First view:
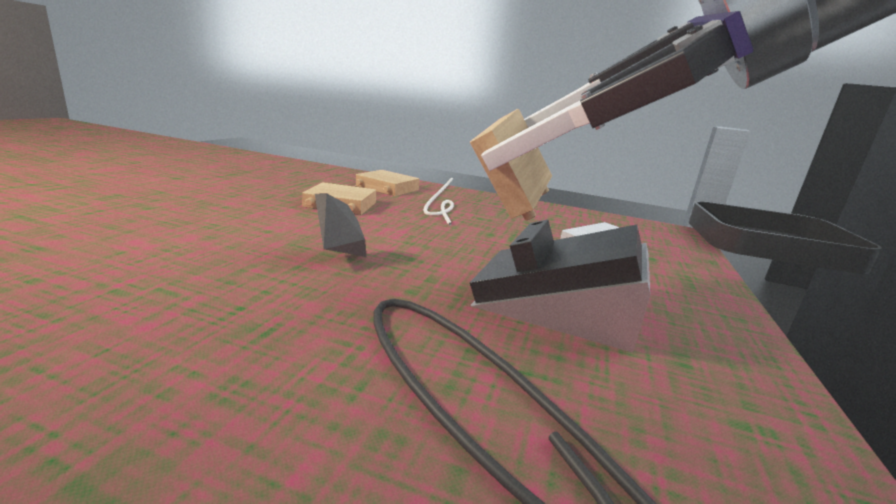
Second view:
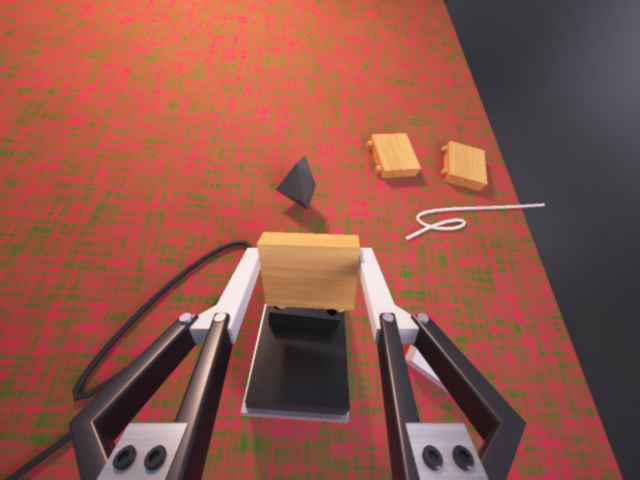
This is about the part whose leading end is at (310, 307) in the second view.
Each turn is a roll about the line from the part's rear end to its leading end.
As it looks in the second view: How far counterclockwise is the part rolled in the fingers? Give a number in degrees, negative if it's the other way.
-4
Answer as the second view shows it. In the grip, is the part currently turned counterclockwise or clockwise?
Clockwise
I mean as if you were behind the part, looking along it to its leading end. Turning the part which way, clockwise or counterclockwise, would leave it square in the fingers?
Counterclockwise
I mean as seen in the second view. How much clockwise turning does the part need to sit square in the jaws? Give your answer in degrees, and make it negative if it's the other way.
-4
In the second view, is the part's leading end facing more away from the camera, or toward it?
Away
